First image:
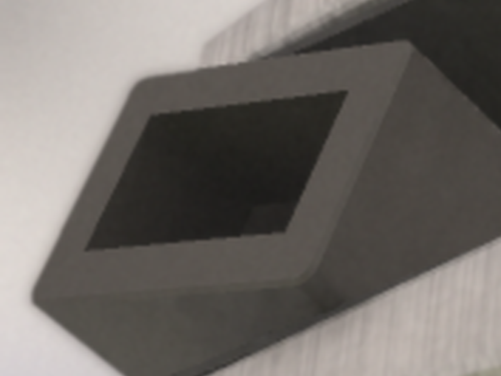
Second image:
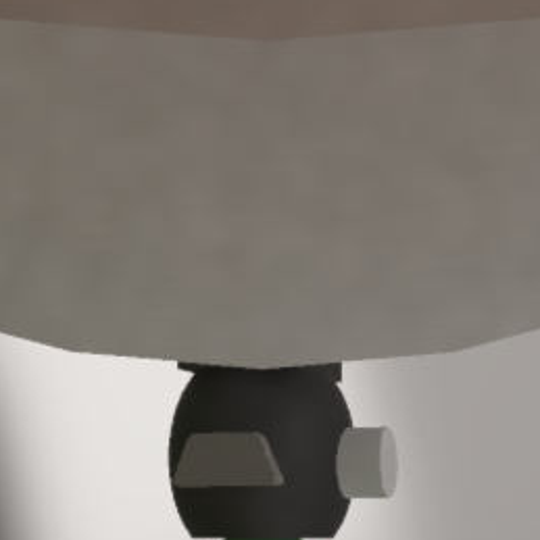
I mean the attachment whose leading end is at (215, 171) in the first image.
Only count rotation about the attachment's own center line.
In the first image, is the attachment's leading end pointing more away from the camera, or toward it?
Toward
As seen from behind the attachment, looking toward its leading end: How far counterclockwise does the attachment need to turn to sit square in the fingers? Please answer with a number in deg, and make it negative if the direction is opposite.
-19
